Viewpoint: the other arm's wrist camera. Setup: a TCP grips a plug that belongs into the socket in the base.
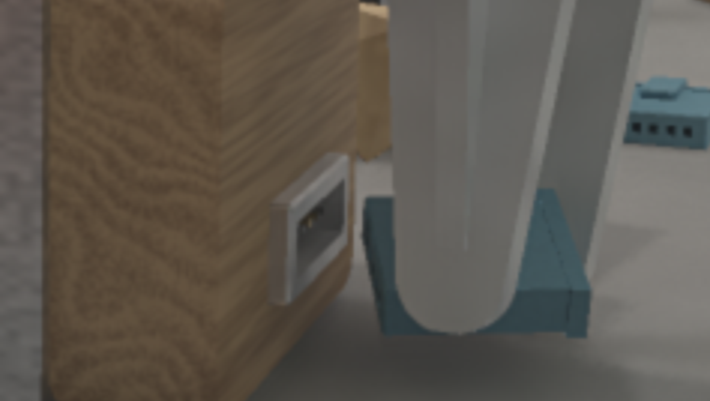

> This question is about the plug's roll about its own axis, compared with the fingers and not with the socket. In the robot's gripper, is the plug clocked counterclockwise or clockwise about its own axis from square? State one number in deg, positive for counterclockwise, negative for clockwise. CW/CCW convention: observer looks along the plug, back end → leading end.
27
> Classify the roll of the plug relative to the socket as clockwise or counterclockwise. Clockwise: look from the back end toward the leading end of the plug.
Counterclockwise
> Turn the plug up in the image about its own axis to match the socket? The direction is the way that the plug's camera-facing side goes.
Yes
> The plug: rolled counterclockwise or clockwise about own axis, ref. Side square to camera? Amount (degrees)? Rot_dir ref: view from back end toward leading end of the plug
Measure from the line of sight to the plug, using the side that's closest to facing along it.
Counterclockwise, 32°
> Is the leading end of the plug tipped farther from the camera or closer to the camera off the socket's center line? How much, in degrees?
Closer, 20°
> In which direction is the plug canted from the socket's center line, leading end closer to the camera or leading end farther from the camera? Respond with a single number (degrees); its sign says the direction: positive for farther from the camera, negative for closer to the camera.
-20
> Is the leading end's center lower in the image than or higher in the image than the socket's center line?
Lower
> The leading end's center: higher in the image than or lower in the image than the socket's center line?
Lower
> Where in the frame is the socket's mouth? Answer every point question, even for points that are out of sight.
(321, 226)
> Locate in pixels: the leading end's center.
(372, 264)
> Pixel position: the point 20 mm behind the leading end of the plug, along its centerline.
(568, 260)
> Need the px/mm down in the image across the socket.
10.1
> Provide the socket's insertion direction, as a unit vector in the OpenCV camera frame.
[-0.98, -0.06, 0.21]
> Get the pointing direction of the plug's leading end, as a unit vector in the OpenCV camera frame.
[-0.99, 0.00, -0.14]
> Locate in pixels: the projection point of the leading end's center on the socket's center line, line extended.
(372, 231)
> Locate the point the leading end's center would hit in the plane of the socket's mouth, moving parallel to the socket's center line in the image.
(320, 259)
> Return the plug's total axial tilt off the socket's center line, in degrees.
20°
